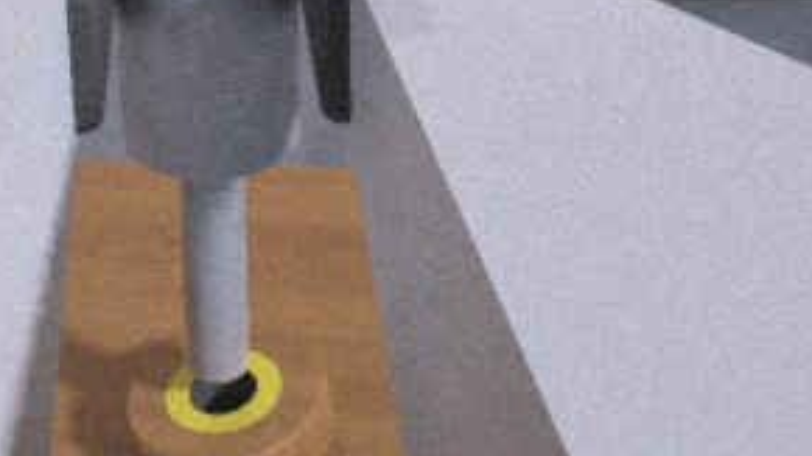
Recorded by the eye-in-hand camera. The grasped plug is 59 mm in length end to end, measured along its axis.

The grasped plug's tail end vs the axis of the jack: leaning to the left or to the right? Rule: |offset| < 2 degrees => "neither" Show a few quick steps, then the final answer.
Leading end at (217, 370)
20 mm back along its center line: (209, 105)
If it were straight, that would be at (152, 125)
The difference has a component of 61.2 px to the right
At about 16.74 px/mm, that's 61.2 / 16.74 = 3.7 mm
Its tail end leans asin(3.7 / 20) = 11° that way, so its leading end points to the left
So: right

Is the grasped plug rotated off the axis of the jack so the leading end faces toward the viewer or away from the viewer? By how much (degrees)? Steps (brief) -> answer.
If it were straight, the grasped plug would be seen about 48° from end-on
It's seen about 52° from end-on
Its tail end leans 52 - 48 = 4° away from the viewer, so its leading end points toward the viewer
So: toward, 4 degrees

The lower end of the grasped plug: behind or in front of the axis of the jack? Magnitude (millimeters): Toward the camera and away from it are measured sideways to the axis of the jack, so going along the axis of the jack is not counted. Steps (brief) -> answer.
Leading end at (217, 370), jack at (223, 390)
Gap along the axis ≈ 1.8 mm
Pushed straight in, it lands at (223, 390)
Its miss has a component of 0.5 px toward the viewer
Scale that way ≈ 10.32 px/mm
Offset = 0.5 / 10.32 = 0.0 mm
So: 0.0 mm
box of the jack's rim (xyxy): [188, 365, 257, 415]
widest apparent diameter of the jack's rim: 71 px
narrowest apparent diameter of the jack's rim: 48 px
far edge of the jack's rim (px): (217, 367)
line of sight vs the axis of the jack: 48 degrees
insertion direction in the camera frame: [0.21, 0.80, 0.55]
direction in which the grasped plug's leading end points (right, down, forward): [0.04, 0.87, 0.50]
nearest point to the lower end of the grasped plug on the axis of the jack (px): (217, 370)
